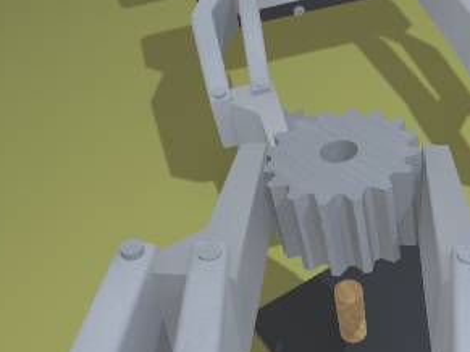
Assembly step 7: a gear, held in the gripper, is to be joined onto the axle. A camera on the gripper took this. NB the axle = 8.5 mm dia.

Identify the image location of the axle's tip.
[348, 288]
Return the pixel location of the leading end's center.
[350, 221]
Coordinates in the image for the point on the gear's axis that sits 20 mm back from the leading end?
[339, 156]
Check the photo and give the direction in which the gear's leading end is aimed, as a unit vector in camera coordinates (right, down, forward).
[0.11, 0.85, 0.51]
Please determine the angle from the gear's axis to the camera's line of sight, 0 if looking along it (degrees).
49°
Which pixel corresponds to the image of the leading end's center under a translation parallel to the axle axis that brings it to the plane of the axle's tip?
[358, 298]
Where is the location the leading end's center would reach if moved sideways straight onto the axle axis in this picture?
[338, 210]
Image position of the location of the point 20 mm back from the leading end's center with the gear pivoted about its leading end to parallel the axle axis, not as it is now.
[345, 165]
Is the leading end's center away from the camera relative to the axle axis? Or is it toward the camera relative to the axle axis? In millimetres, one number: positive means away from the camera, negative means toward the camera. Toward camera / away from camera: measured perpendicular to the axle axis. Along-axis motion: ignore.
-3.8
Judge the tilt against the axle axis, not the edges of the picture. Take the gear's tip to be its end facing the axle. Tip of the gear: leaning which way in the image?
Right
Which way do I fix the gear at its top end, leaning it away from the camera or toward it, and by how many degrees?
Toward the camera, 9°
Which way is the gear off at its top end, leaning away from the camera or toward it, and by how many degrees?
Away from the camera, 9°
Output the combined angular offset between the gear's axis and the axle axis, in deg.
10°
